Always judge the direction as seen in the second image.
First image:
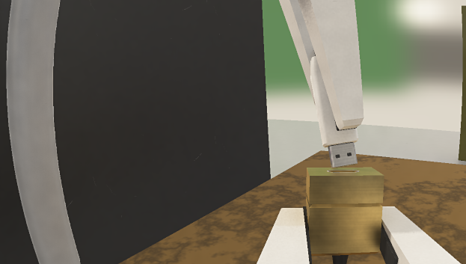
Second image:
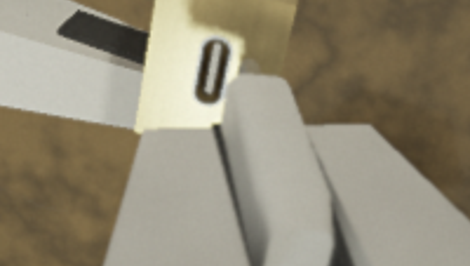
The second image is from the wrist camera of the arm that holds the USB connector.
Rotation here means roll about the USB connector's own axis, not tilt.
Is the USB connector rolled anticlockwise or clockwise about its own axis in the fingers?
Clockwise
